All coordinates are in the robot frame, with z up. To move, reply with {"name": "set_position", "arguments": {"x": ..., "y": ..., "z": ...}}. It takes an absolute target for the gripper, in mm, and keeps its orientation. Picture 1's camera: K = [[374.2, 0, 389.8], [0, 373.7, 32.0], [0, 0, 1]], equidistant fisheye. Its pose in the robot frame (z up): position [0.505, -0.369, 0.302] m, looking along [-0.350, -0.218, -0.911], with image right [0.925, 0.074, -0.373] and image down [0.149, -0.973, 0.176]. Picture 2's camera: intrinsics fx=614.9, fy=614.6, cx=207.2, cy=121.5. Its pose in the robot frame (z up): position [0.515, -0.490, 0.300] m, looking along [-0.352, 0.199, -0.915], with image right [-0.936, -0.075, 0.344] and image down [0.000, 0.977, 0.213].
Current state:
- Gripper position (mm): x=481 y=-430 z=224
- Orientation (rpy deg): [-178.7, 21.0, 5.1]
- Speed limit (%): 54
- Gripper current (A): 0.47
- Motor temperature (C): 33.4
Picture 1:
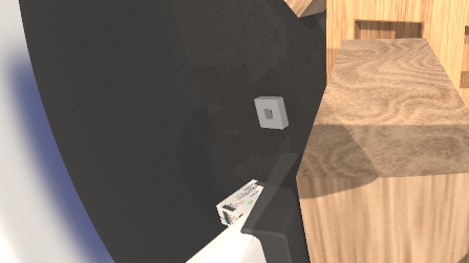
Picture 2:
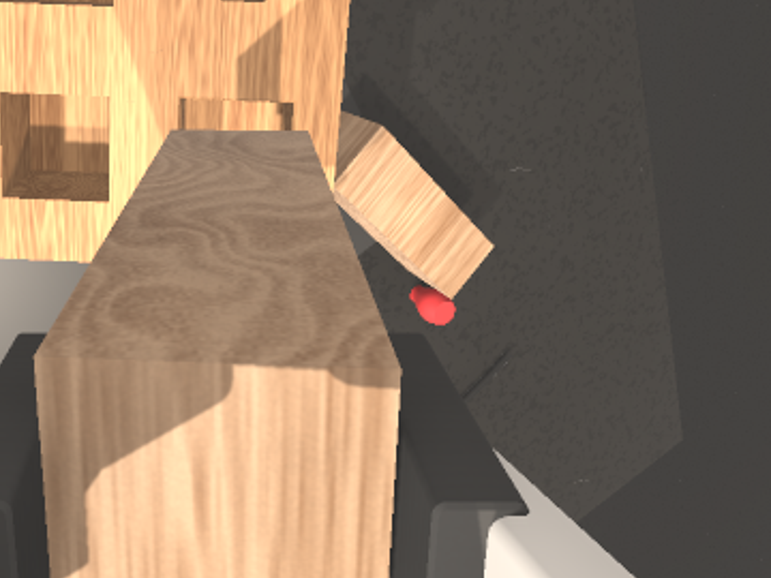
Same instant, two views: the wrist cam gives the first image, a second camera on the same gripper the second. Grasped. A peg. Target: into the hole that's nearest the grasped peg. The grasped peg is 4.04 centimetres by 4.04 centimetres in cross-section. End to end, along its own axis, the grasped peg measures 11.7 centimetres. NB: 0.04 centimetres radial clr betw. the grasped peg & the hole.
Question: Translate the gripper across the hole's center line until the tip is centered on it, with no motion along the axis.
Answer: {"name": "set_position", "arguments": {"x": 481, "y": -430, "z": 224}}
